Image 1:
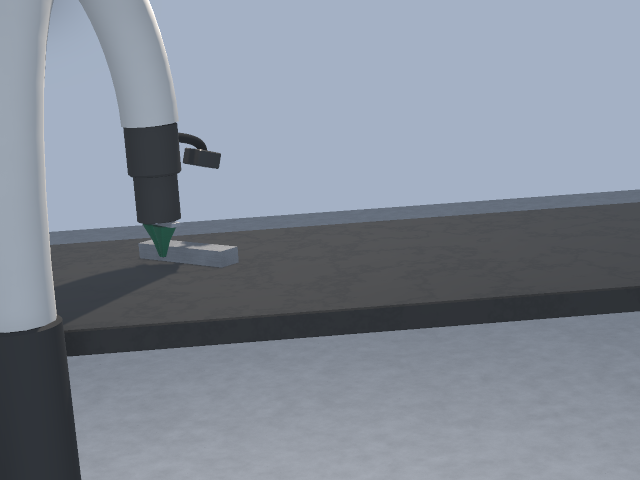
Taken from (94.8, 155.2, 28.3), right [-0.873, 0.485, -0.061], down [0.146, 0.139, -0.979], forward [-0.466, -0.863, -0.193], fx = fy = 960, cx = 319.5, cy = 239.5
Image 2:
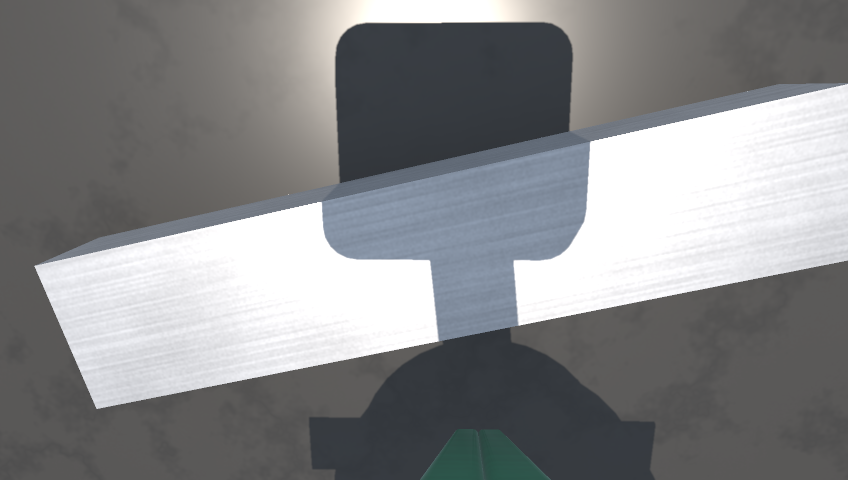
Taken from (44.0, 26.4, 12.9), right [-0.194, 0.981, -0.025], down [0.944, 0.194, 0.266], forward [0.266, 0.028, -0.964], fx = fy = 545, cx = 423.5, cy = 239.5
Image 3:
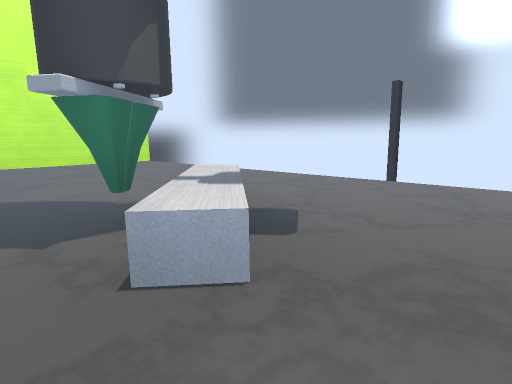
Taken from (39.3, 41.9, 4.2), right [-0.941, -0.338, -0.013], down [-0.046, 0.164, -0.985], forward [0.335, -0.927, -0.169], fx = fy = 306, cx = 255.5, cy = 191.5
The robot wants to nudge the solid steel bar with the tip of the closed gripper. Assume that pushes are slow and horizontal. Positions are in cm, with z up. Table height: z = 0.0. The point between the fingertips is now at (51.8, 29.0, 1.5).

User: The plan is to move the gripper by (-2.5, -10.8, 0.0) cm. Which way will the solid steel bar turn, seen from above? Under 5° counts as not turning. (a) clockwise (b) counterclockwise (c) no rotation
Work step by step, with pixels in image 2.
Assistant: The push goes from (477, 437) to (26, 254).
In image 2, it goes mostly left.
The center of mass is at (436, 246). Projected to the push's height, it's at (436, 251).
The push's line passes below the center of mass.
Pushing left, below the center of mass, turns it clockwise.
Answer: a
